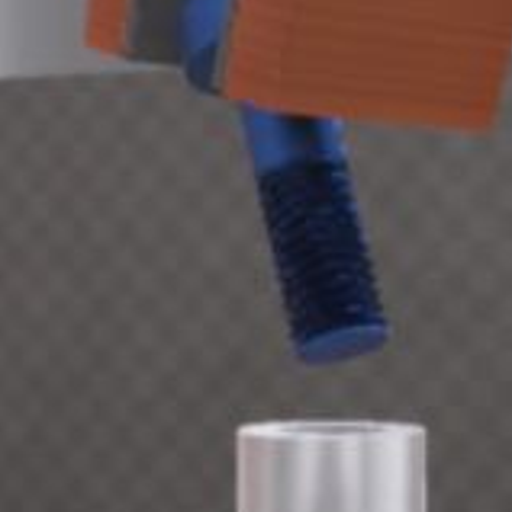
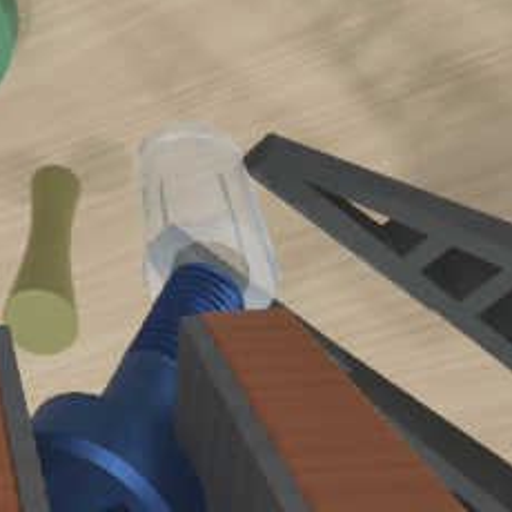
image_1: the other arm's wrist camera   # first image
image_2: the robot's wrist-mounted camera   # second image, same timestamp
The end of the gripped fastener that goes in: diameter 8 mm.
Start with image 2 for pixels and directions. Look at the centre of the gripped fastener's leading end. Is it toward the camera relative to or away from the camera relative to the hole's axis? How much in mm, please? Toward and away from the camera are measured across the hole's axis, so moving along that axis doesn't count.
toward, 2.1 mm
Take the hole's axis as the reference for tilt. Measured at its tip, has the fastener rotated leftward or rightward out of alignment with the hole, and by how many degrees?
Rightward, 21°
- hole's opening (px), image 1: (331, 429)
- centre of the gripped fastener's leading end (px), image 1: (343, 349)
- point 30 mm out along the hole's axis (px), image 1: (333, 49)
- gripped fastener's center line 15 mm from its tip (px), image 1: (302, 177)
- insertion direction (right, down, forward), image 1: [0.00, 1.00, -0.06]
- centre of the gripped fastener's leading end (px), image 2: (206, 294)
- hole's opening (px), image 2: (209, 274)
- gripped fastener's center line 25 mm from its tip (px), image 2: (118, 469)
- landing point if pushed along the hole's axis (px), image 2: (199, 258)
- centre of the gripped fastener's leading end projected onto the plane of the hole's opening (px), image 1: (342, 427)
